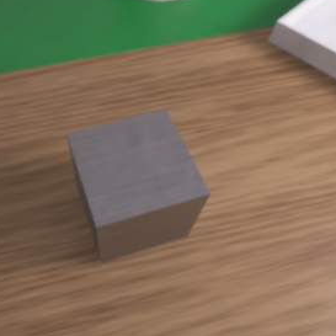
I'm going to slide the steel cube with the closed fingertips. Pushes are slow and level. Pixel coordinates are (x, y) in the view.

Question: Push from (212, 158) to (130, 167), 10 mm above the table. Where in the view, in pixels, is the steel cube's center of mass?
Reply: (131, 188)

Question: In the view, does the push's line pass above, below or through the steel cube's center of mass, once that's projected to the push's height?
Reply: Above it

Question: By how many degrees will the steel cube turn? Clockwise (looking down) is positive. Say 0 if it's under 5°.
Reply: -31
